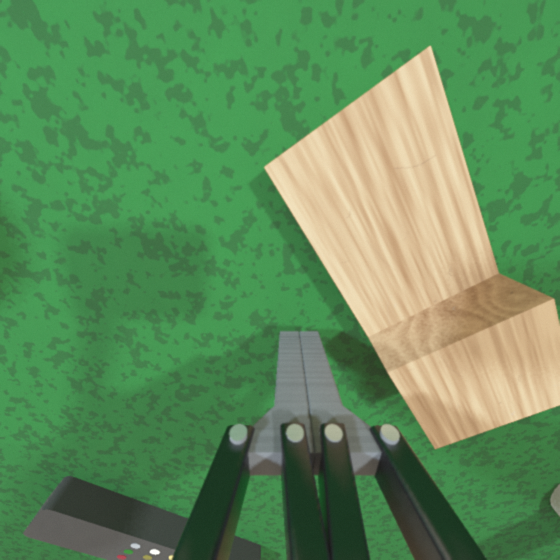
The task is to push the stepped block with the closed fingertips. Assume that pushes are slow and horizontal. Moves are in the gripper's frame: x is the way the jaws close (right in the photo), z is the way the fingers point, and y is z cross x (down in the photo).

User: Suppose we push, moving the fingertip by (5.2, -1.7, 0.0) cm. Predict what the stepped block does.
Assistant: It slides along with almost no turn.
